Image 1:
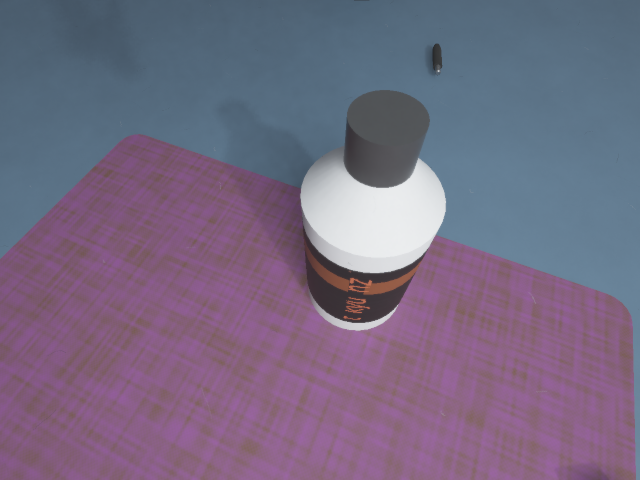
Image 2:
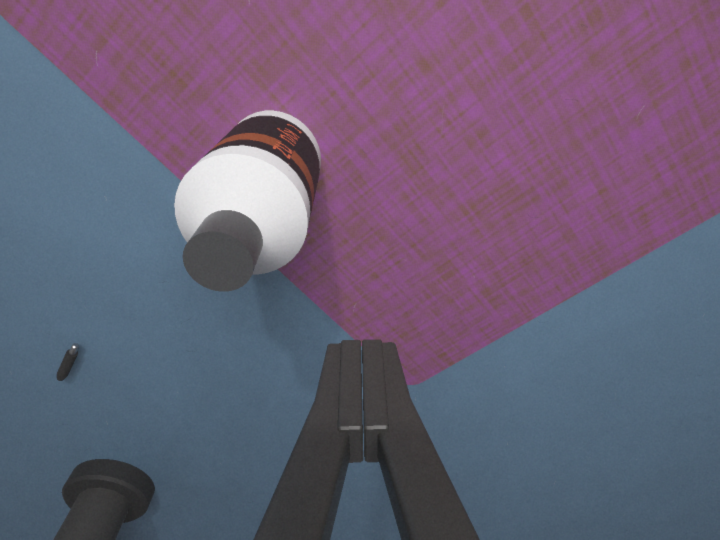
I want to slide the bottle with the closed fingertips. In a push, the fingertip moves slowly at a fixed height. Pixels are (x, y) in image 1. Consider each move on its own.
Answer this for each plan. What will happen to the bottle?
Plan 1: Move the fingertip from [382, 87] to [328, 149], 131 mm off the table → It starts to tip over.
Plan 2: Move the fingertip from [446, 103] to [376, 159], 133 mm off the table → It starts to tip over.
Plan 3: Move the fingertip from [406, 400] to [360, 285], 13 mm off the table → It slides along, and stays upright.
